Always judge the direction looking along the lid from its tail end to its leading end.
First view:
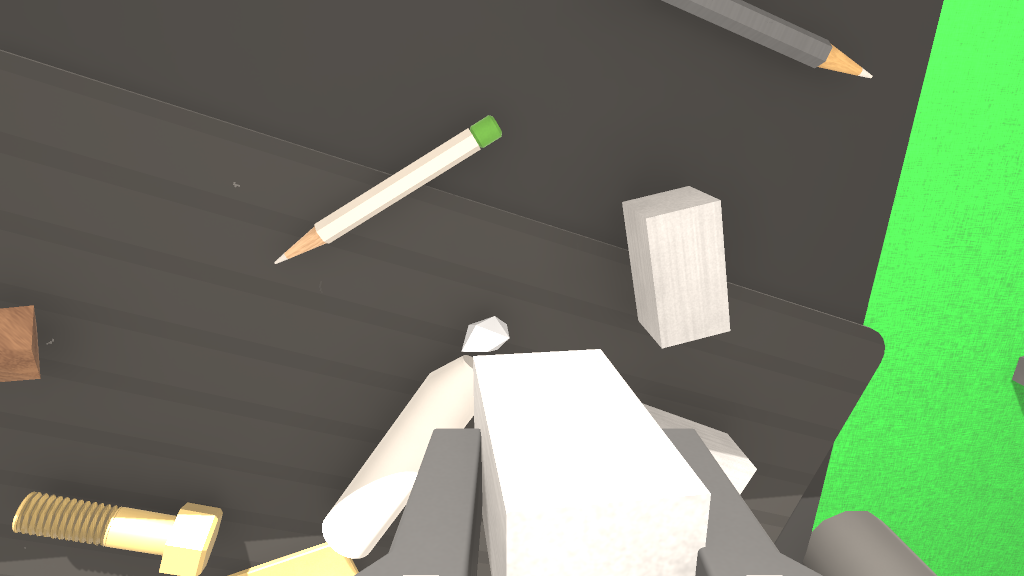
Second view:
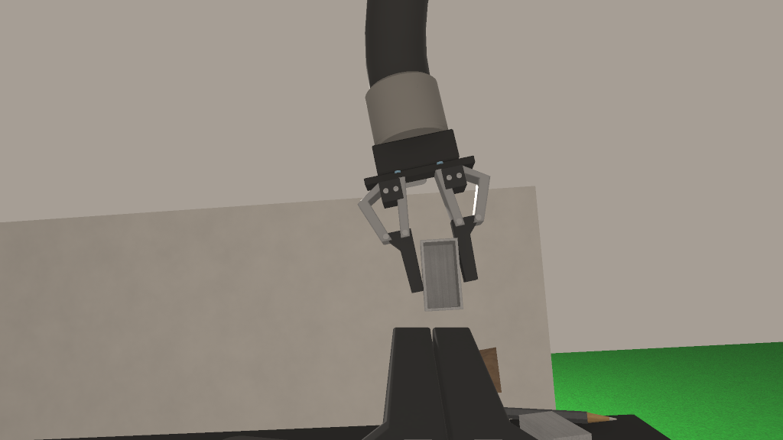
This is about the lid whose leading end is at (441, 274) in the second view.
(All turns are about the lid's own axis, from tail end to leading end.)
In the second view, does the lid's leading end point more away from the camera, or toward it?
Toward
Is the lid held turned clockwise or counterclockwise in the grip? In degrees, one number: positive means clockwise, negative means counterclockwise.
-8
